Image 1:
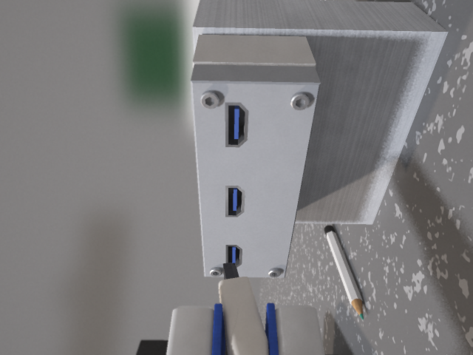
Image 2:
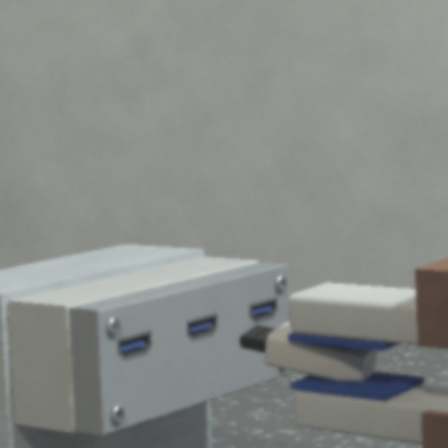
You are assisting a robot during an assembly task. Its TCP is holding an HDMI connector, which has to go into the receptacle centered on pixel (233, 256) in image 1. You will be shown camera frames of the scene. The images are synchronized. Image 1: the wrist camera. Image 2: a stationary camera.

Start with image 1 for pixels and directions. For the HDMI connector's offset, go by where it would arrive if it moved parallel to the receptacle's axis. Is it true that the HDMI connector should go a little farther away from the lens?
Yes
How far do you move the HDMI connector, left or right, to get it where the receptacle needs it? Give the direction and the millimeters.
1.2 mm right
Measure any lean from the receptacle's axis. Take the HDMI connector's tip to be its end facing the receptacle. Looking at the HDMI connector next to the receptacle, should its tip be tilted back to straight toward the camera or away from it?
Its tip should be tilted back toward the camera.
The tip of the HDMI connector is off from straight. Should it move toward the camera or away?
toward
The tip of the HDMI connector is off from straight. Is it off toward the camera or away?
away
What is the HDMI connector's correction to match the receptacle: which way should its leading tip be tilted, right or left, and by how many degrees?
Right, 10 degrees
